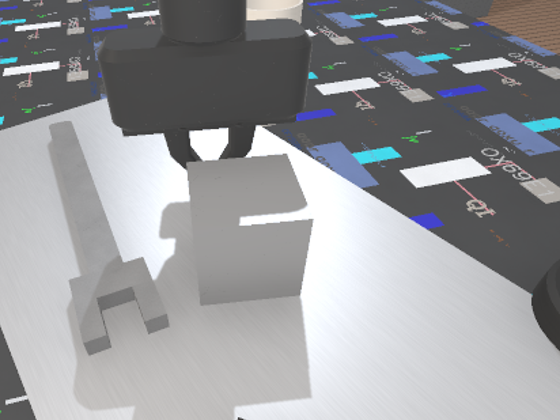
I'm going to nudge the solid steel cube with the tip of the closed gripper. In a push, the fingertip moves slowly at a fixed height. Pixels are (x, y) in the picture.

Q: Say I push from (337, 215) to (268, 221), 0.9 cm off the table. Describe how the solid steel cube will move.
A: It slides, and turns counterclockwise by about 35° (seen from above).

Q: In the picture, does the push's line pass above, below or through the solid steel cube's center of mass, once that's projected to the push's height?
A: Above it

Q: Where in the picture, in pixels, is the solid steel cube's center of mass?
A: (243, 229)

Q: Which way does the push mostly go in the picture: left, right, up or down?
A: left
